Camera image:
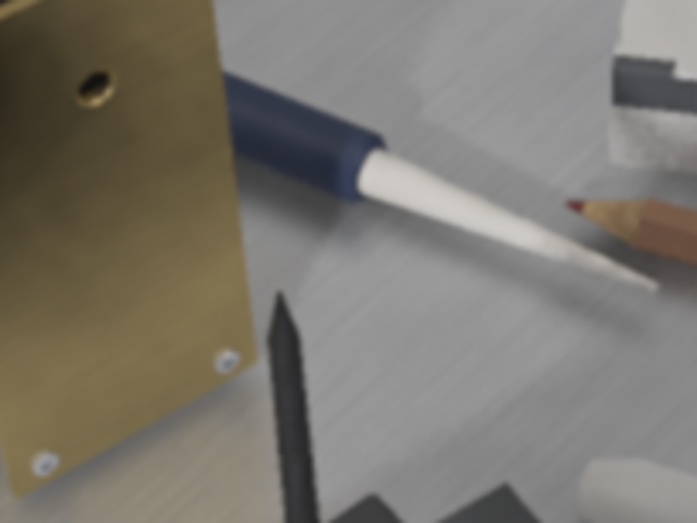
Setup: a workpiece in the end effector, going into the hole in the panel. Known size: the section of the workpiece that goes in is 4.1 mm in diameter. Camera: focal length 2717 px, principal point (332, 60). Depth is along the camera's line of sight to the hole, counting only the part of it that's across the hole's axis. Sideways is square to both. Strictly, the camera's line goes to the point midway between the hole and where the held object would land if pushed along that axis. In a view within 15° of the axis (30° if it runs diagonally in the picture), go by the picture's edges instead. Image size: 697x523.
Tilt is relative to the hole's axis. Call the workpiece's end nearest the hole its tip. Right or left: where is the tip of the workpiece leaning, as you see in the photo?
right
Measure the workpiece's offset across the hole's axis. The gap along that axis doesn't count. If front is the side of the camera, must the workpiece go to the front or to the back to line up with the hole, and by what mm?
To the back, 2 mm.
